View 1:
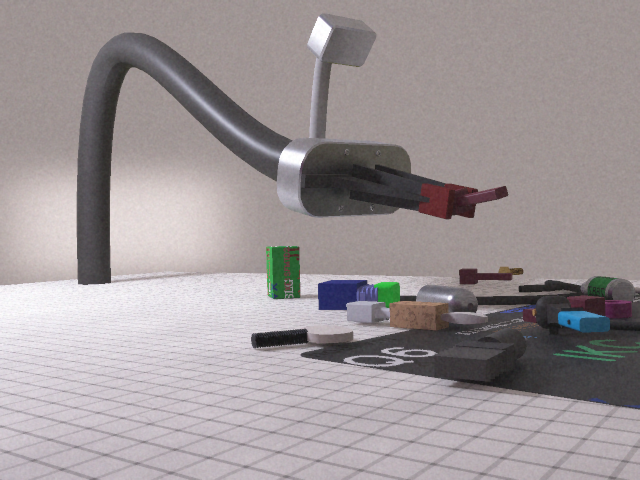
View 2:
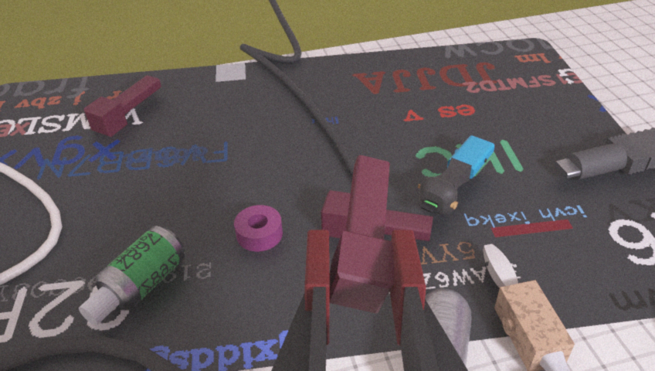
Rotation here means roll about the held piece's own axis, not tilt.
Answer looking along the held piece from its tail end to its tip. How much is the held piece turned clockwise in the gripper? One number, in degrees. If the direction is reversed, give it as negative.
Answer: 12
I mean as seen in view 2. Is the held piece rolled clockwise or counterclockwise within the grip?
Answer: Clockwise
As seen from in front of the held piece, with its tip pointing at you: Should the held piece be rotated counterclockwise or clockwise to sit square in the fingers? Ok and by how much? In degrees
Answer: Clockwise, 12 deg
